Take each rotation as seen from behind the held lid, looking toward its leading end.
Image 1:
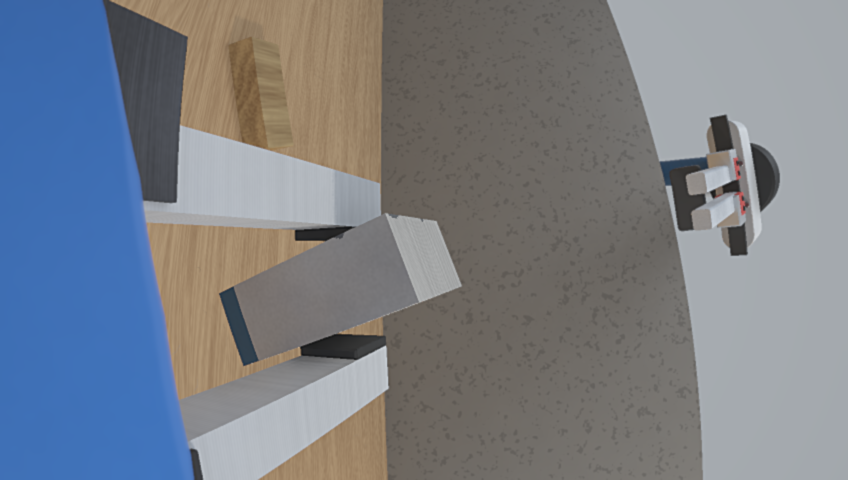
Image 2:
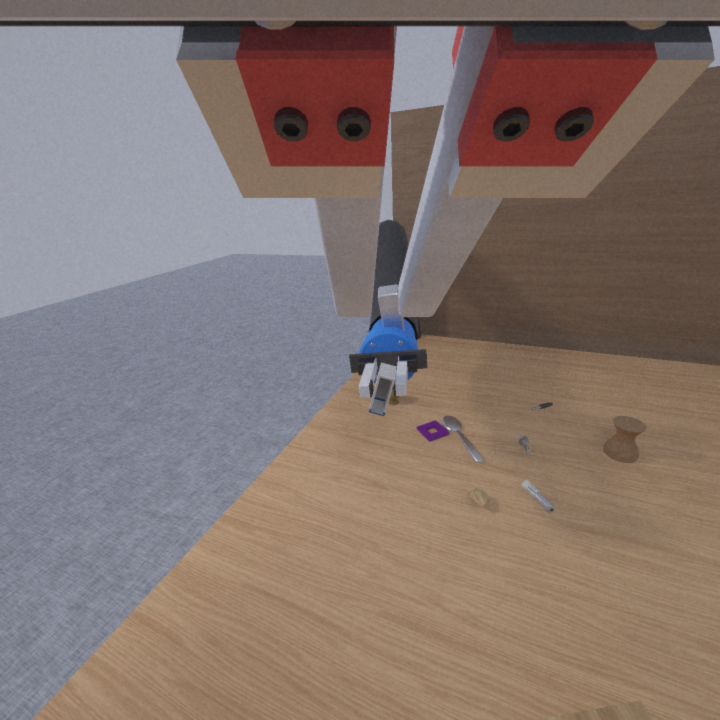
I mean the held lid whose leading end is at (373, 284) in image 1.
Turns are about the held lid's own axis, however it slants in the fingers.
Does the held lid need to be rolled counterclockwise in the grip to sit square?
no
